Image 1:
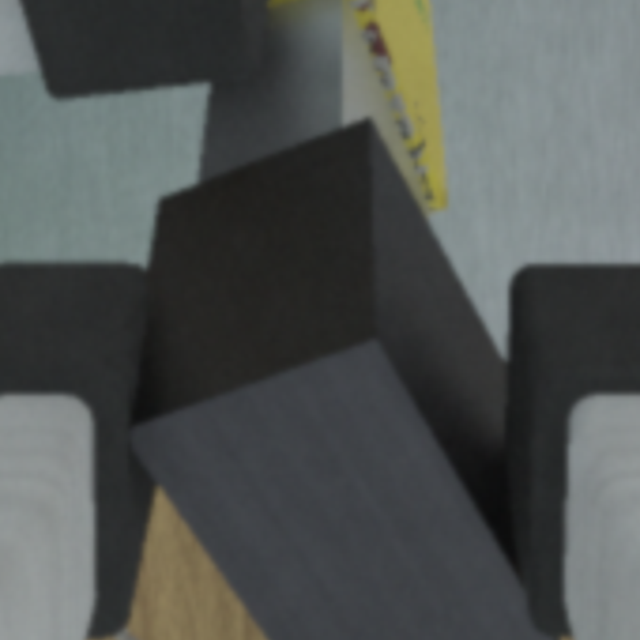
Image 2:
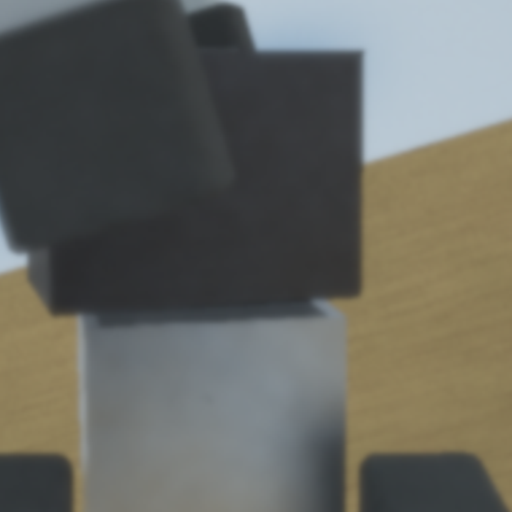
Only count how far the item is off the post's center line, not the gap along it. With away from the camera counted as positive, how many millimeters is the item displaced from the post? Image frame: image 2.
2.2 mm

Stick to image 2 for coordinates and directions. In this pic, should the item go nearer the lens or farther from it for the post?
Nearer

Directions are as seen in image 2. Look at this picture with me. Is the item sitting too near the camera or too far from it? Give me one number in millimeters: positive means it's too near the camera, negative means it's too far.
-2.2 mm

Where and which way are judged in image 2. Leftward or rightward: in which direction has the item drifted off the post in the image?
Leftward

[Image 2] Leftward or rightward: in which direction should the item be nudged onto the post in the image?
Rightward

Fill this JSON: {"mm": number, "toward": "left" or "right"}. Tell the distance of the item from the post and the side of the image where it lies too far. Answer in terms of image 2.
{"mm": 1.6, "toward": "left"}
